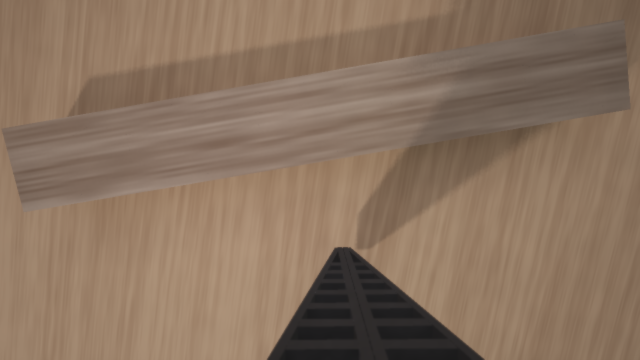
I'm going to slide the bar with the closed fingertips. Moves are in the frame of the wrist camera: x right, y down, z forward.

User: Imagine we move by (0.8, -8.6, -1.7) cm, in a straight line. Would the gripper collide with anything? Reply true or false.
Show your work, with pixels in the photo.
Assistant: Path of the gripper's tip: (342, 264) to (367, 67)
Height above the table: 1.1 cm to 2.1 cm
After 4.3 cm, a finger hits the bar at (344, 156).
Answer: true
